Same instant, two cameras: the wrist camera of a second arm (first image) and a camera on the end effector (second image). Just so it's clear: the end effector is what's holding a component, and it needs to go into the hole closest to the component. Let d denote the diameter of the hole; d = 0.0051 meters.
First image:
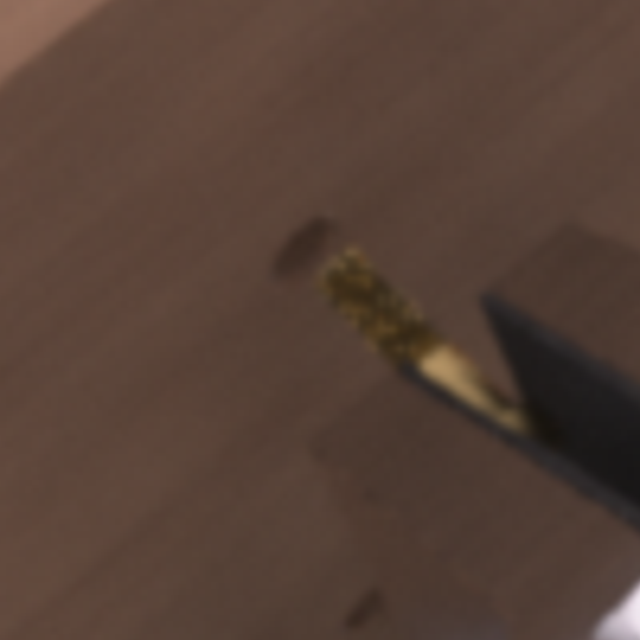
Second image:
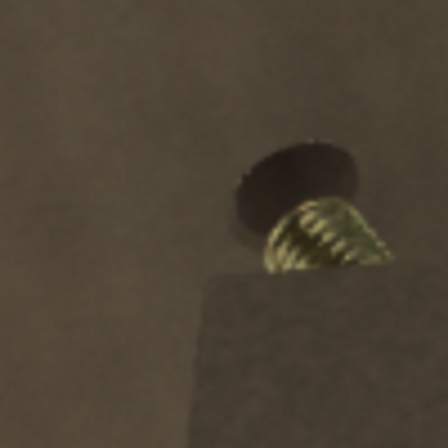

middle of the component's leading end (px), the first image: (335, 267)
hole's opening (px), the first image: (304, 253)
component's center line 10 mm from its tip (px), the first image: (442, 374)
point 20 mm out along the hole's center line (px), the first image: (516, 444)
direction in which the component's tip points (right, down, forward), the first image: [-0.70, -0.70, 0.11]
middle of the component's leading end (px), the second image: (309, 235)
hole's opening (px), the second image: (301, 199)
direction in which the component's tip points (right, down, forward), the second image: [-0.52, -0.60, 0.61]
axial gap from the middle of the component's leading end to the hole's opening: 2.4 mm
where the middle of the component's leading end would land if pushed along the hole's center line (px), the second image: (290, 192)
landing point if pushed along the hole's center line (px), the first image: (310, 245)
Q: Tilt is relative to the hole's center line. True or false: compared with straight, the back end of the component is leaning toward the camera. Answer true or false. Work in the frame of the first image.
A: false
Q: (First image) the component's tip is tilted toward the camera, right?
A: yes
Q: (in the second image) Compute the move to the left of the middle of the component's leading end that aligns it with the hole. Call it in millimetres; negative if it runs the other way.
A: -0.3
